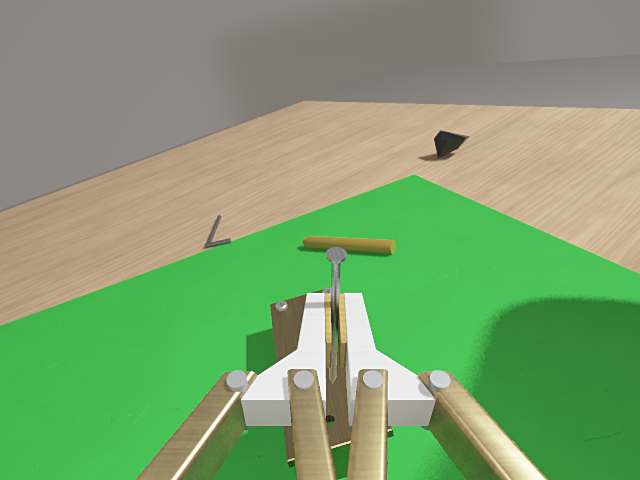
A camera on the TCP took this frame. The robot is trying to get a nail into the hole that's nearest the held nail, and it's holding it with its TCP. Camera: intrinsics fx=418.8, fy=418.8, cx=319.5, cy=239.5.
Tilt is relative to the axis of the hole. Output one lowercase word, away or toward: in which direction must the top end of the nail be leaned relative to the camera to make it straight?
away

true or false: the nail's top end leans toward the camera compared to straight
true

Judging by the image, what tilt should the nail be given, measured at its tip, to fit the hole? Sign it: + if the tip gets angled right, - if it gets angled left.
10°

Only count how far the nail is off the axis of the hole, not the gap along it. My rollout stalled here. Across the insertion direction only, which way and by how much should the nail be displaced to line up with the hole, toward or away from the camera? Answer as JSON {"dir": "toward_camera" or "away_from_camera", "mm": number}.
{"dir": "toward_camera", "mm": 6.3}

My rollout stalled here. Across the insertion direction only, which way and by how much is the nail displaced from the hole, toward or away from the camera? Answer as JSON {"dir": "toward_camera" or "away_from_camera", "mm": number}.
{"dir": "away_from_camera", "mm": 6.3}

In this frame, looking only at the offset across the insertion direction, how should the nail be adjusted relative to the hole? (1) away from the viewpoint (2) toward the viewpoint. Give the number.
2

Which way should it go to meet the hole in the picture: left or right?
Left
